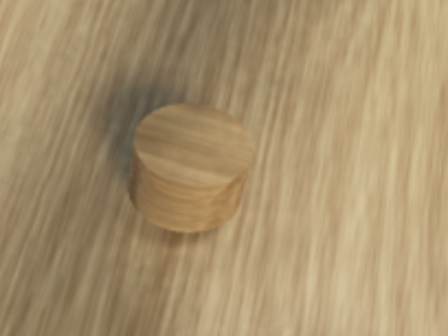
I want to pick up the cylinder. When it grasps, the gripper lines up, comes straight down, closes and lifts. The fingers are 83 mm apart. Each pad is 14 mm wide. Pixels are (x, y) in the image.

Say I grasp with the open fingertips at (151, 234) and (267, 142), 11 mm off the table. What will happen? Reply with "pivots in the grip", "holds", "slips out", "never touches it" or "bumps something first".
holds
